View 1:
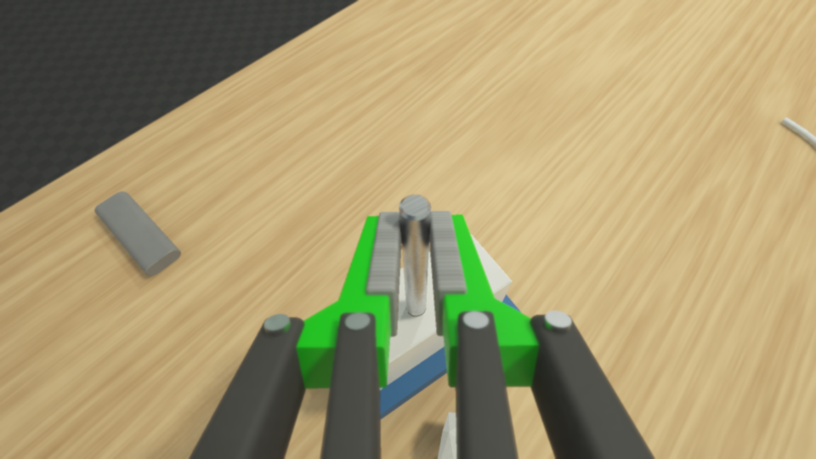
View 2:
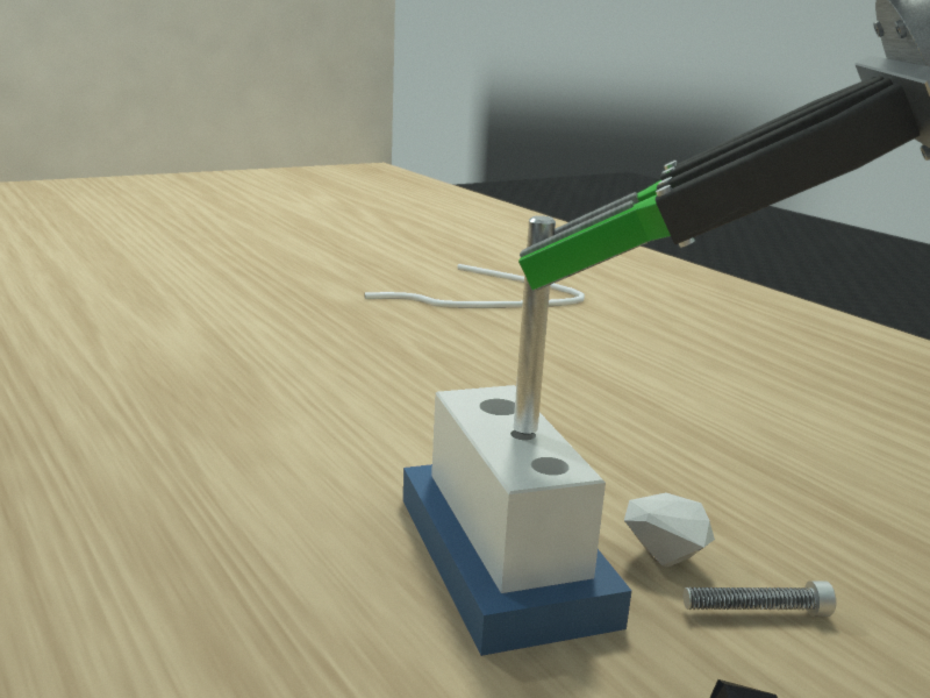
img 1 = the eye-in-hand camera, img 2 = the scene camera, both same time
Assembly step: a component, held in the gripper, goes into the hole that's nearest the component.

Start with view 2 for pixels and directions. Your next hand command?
Move the component 0.7 mm left. Then guide it straight in.
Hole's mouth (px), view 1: (416, 306)
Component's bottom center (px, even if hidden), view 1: (416, 306)
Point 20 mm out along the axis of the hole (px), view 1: (415, 289)
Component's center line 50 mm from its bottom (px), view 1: (415, 253)
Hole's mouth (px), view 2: (523, 434)
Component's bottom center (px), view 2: (525, 430)
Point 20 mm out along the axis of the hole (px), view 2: (527, 383)
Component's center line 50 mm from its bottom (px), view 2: (535, 298)
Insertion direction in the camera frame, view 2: [-0.05, 0.93, 0.35]
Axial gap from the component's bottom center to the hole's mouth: 1.8 mm
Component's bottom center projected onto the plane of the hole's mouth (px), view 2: (525, 434)
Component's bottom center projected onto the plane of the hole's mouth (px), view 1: (416, 308)
